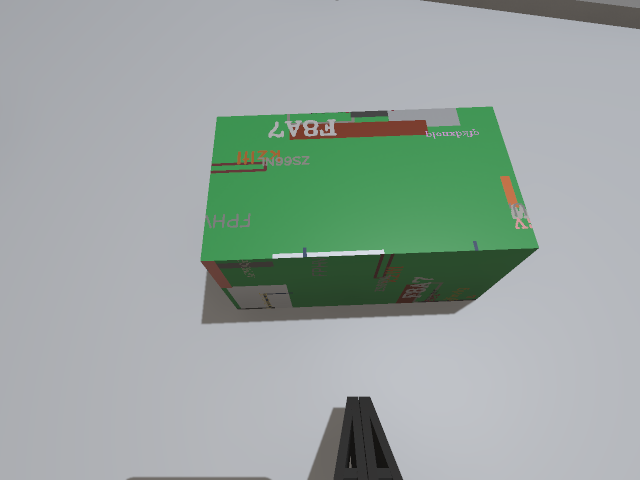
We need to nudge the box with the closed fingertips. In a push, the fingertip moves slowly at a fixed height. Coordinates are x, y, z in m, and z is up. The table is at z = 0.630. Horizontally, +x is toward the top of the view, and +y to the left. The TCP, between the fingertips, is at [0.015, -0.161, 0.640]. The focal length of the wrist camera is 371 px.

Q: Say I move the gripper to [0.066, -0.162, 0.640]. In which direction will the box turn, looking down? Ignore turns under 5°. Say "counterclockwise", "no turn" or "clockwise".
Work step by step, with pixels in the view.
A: The push goes from [357, 414] to [354, 262].
In the view, it goes mostly up.
The center of mass is at [355, 215]. Projected to the push's height, it's at [353, 232].
The push's line passes through the center of mass.
Pushing up, through the center of mass, slides it with almost no turn.
Answer: no turn
